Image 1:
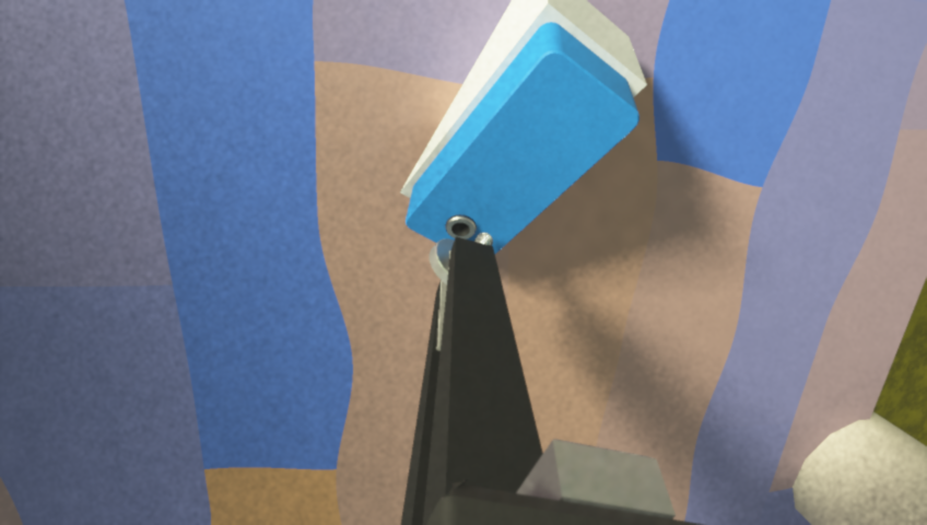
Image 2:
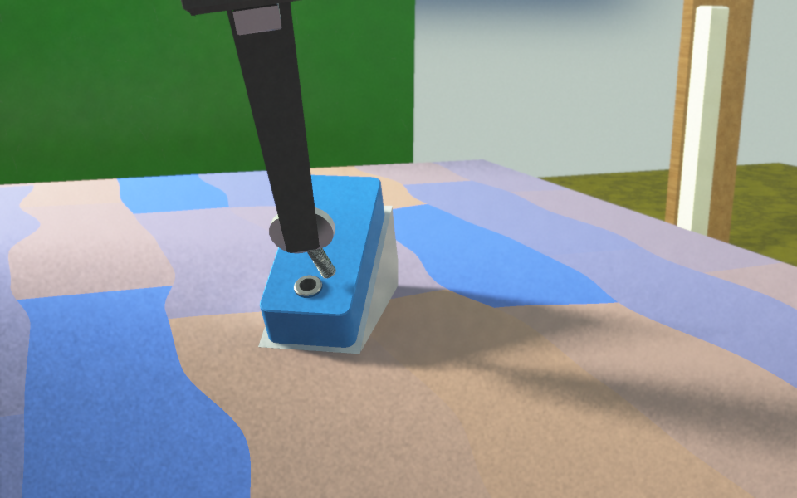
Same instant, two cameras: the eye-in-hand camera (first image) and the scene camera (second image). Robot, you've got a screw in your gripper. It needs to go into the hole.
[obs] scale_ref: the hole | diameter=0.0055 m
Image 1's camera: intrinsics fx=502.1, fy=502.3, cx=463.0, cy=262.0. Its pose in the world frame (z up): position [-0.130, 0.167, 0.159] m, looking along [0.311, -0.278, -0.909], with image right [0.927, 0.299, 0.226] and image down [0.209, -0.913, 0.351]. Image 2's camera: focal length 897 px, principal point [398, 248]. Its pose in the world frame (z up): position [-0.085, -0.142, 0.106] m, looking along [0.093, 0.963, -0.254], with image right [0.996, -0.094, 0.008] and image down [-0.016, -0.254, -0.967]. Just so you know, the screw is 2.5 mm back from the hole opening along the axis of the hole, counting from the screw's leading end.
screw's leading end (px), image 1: [485, 239]
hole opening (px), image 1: [460, 229]
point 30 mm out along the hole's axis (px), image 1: [451, 309]
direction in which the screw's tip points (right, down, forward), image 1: [0.31, -0.48, 0.82]
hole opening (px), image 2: [307, 284]
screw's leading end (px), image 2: [329, 273]
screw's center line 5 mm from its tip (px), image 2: [322, 262]
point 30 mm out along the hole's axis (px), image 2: [293, 215]
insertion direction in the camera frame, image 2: [0.07, 0.71, 0.70]
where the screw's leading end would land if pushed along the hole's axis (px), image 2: [330, 278]
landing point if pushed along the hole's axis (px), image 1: [485, 234]
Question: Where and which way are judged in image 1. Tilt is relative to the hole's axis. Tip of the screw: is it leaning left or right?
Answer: Right.
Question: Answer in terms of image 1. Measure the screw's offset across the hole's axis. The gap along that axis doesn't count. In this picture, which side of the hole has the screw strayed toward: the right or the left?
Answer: It has strayed toward the right.
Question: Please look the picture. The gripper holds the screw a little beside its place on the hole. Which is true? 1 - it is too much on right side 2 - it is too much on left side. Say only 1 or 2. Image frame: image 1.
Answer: 1
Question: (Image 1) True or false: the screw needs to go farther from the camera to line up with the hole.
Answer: False
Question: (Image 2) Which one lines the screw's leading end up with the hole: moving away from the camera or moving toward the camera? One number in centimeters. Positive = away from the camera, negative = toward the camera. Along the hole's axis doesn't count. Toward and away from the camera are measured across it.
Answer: -0.05
